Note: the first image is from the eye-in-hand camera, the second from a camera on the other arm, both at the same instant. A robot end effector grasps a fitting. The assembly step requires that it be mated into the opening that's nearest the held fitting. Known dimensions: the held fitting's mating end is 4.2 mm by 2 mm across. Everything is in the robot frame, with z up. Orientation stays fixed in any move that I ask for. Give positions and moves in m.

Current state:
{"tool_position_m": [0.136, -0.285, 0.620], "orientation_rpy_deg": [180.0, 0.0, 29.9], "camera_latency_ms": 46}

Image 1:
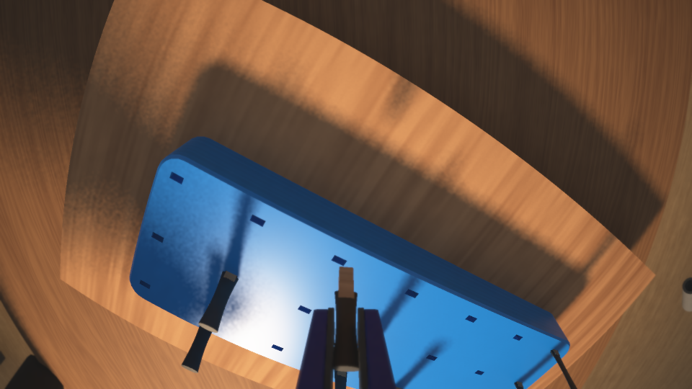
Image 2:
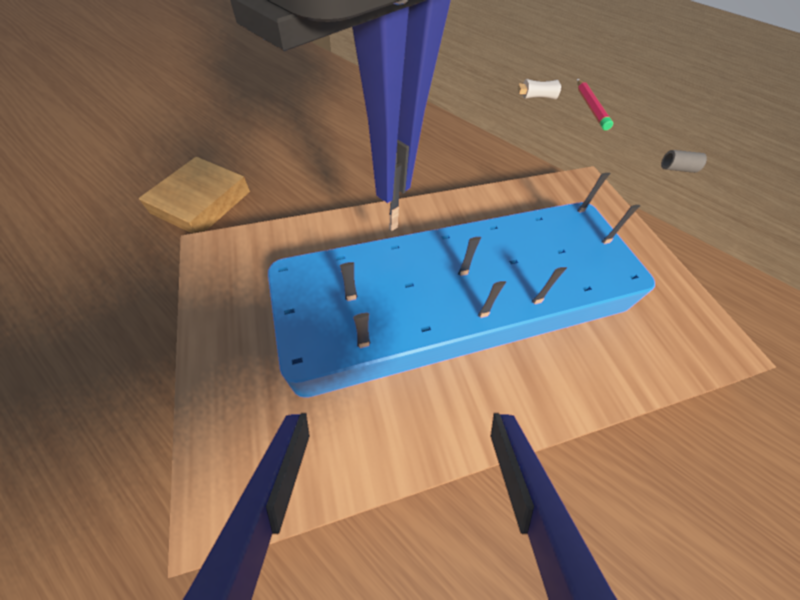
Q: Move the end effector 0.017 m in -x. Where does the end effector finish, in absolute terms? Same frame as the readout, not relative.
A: [0.119, -0.285, 0.620]
